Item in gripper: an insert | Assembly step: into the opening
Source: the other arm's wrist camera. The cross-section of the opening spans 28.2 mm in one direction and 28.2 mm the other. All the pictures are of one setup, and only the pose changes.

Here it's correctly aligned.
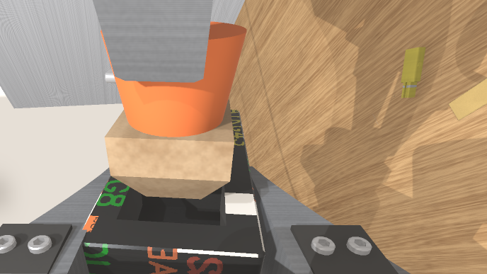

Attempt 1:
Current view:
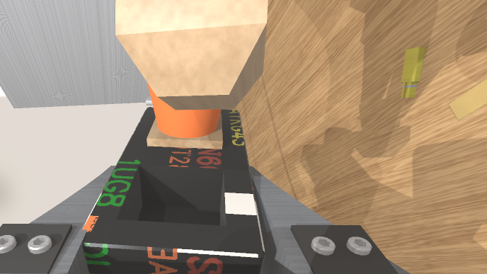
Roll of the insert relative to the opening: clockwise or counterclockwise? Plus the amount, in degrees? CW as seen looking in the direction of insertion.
9 degrees clockwise
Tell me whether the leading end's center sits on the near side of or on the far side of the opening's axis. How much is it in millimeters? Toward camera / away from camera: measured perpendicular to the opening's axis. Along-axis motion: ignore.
5.0 mm to the near side
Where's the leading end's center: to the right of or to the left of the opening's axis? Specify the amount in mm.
5.5 mm right
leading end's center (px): (198, 103)
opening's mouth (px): (176, 191)
